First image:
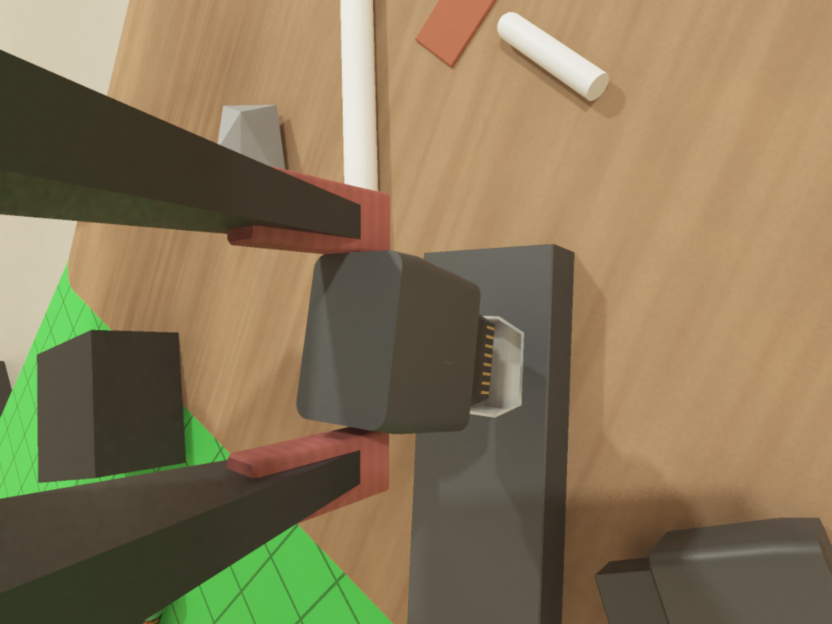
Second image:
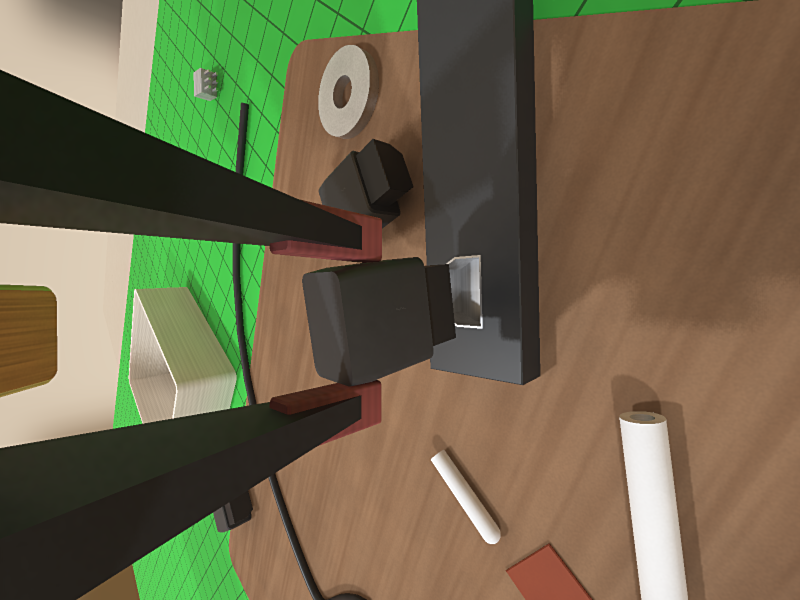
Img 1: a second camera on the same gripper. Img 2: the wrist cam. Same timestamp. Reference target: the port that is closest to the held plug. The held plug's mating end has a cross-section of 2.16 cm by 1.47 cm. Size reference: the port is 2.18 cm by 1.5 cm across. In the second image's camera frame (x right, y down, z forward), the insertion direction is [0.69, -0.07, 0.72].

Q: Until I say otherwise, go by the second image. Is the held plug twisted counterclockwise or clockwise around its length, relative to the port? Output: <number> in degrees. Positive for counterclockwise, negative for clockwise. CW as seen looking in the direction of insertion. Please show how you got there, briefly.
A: Across its leading end, its midline runs from (430, 265) to (438, 335)
Matched to the port, that would run from (430, 265) to (438, 335)
So it's rolled about 0°
=> 0

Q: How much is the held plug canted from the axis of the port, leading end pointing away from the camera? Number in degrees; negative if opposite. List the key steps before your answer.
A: Leading end at (434, 300)
30 mm back along its center line: (352, 321)
If it were straight, that would be at (357, 309)
The difference has a component of 7.3 px away from the camera
At about 2.55 px/mm, that's 7.3 / 2.55 = 2.9 mm
Its tail end leans asin(2.9 / 30) = 6° that way, so its leading end points towards the camera
=> -6

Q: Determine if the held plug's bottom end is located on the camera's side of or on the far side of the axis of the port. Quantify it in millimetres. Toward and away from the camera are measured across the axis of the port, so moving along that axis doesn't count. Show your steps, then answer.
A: The second image: leading end at (434, 300), port at (460, 292)
The first image: leading end at (460, 358), port at (490, 366)
Let g be the gap along the axis, d the offset away from the second image's camera, and s the offset downward in the second image
s ≈ 1.8 mm
In the second image it looks 7.9 mm out along the axis: 0.57 g + 0.82 d - 0.01 s = 7.9
In the first image it looks 6.3 mm out along the axis: 0.49 g - 0.87 d - 0.01 s = 6.3
Solving: g = 13.4 mm, d = 0.3 mm
=> 0.3 mm to the far side
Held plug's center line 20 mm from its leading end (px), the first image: (409, 348)
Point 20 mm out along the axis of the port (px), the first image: (441, 367)
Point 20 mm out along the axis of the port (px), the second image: (420, 296)
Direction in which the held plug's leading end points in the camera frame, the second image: [0.74, -0.17, 0.64]
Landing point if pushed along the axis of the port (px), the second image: (459, 297)
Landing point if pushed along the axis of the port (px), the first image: (491, 358)
